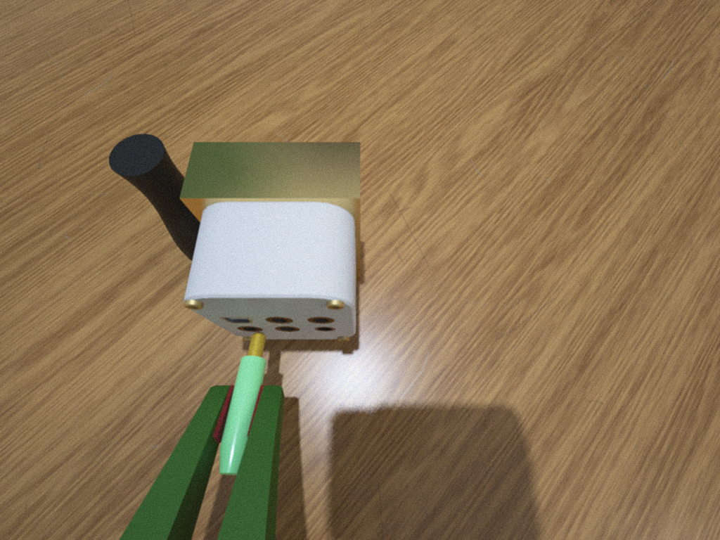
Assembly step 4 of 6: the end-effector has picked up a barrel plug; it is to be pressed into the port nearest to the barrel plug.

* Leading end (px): (259, 334)
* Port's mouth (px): (250, 329)
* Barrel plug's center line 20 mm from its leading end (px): (248, 384)
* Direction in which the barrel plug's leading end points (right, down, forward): [0.01, -0.79, 0.61]
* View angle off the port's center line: 78 degrees
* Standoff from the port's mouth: 2 mm
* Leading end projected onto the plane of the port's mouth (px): (260, 329)
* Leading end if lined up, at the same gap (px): (249, 334)

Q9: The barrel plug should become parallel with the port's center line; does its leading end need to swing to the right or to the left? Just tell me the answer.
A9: Left

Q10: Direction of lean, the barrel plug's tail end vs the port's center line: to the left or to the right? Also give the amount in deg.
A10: 5 degrees left

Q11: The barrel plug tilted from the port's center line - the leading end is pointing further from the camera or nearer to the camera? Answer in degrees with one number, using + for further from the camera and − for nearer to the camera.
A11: 14
